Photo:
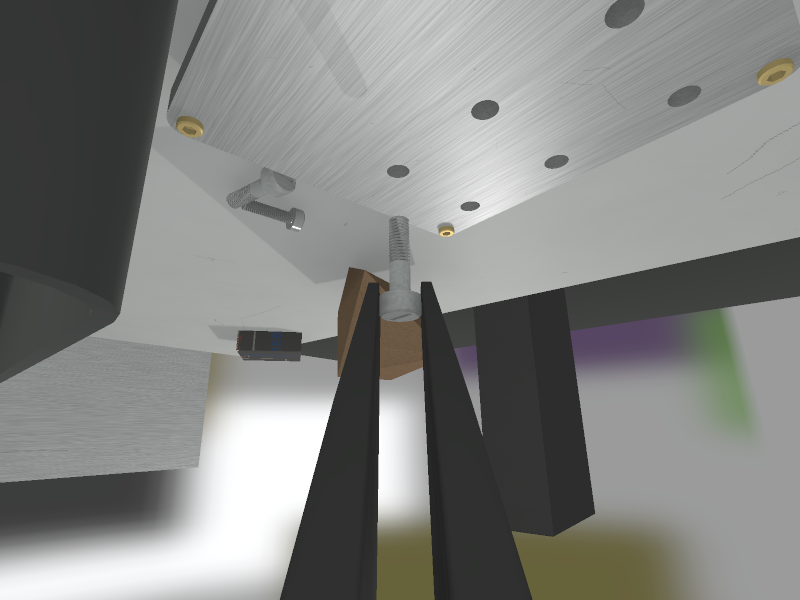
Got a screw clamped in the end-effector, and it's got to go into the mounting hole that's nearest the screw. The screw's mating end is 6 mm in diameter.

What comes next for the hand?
It's lined up and straight, so slide it straight in.
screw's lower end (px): x=399, y=220
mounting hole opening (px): x=398, y=171
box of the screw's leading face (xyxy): [389, 215, 408, 225]
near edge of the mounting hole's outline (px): x=398, y=164
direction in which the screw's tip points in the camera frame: [-0.02, -0.95, 0.30]
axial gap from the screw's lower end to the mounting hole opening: 16 mm
